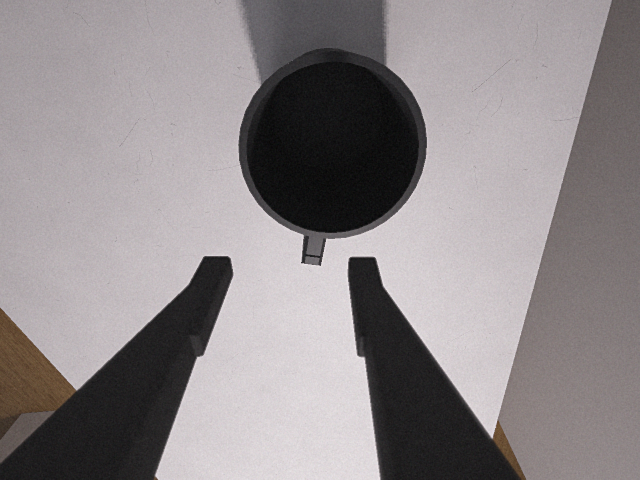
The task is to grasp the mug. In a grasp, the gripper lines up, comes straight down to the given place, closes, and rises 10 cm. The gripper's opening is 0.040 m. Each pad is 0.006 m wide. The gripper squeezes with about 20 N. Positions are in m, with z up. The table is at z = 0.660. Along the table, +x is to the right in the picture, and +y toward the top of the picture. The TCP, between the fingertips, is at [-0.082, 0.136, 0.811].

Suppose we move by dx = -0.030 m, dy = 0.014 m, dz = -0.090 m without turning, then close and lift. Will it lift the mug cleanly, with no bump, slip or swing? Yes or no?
Yes

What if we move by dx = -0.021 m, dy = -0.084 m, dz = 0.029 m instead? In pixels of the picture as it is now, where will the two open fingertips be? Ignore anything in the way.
[194, 474] and [292, 474]

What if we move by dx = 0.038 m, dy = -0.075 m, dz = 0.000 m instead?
[336, 394] and [421, 394]

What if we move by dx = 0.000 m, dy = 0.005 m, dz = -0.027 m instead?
[246, 217] and [343, 217]

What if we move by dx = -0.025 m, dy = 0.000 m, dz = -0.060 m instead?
[210, 195] and [289, 196]

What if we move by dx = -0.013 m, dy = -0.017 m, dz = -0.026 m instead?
[221, 262] and [311, 262]

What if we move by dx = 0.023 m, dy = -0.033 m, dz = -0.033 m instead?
[304, 280] and [385, 280]

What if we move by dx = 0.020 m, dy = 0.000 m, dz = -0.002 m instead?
[291, 262] and [404, 263]

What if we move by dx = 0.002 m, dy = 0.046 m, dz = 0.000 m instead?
[215, 128] and [362, 129]
